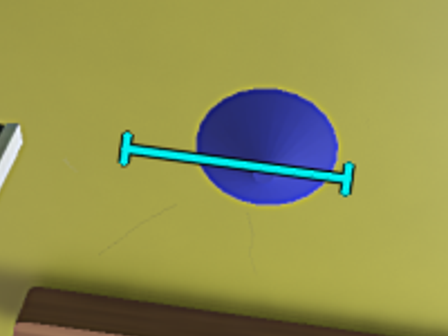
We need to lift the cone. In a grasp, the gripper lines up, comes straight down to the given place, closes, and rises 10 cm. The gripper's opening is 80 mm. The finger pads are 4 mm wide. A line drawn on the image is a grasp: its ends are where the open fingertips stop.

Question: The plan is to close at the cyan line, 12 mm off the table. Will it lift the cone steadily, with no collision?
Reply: No
